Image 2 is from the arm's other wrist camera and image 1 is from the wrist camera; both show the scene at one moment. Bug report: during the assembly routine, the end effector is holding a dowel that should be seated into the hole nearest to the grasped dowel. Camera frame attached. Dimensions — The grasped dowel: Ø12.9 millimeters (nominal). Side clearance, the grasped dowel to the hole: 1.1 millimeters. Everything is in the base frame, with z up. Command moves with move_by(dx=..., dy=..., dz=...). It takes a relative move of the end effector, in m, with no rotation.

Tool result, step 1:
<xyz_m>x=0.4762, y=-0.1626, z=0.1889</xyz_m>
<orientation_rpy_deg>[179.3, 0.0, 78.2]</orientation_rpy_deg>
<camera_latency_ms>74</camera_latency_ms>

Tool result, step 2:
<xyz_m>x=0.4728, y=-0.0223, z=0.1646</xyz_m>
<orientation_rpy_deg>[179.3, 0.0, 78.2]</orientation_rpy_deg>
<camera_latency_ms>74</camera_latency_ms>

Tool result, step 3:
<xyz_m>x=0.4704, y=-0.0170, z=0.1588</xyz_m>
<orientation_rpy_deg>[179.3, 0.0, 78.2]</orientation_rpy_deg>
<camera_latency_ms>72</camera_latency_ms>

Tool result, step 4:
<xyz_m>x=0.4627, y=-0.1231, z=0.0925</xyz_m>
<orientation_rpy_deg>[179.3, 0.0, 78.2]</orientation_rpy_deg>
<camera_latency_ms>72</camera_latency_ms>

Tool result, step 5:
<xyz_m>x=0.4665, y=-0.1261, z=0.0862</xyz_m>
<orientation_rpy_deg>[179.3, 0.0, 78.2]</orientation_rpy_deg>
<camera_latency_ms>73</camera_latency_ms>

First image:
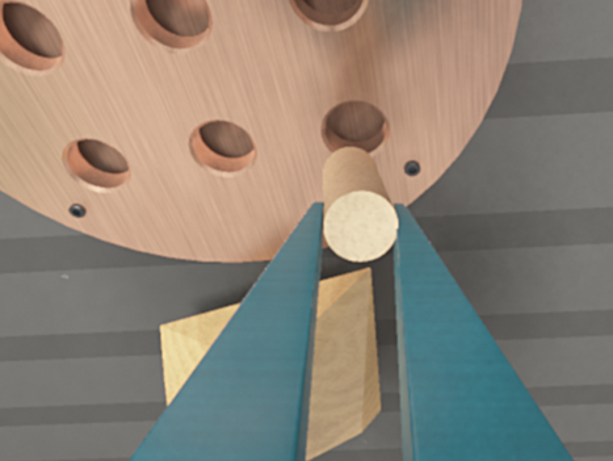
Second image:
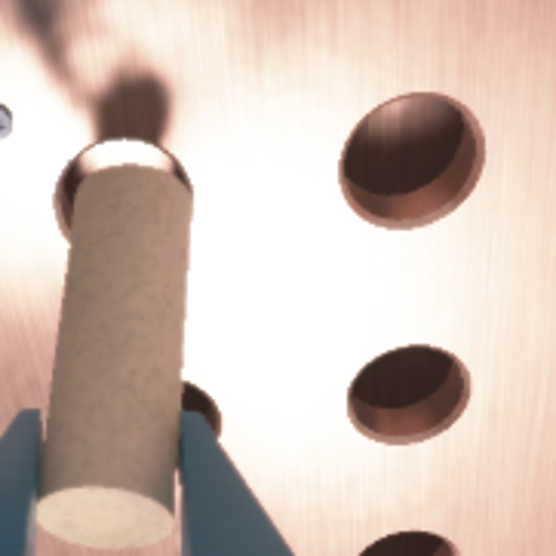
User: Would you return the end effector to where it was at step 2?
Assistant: move_by(dx=0.0063, dy=0.1038, dz=0.0784)
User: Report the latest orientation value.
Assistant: [179.3, 0.0, 78.2]
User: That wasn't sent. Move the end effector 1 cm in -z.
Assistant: move_by(dx=0.0000, dy=0.0000, dz=-0.0100)
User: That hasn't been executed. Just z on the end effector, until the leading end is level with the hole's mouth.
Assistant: move_by(dx=0.0000, dy=0.0000, dz=-0.0104)
